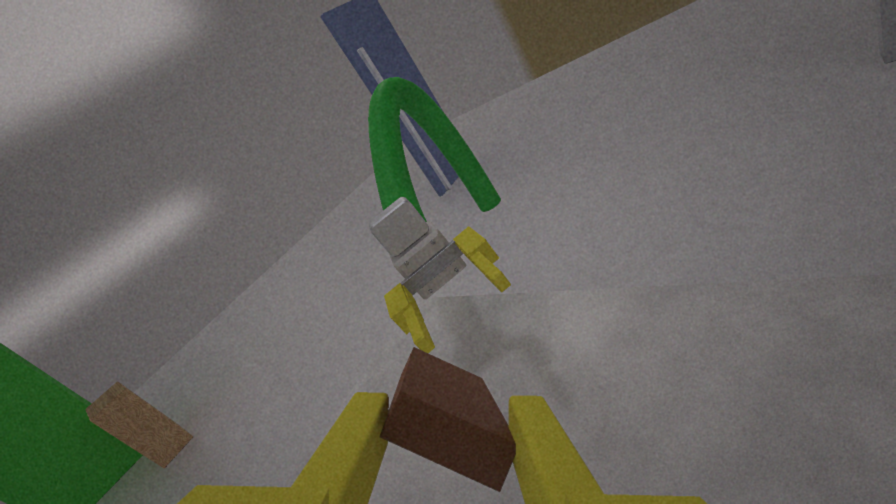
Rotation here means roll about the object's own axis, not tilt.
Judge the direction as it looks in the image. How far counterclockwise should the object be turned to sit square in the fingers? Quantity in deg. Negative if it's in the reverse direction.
23
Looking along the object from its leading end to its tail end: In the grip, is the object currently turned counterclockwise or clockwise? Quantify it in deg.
counterclockwise, 23 degrees
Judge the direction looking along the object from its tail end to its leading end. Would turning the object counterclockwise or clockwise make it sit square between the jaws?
counterclockwise
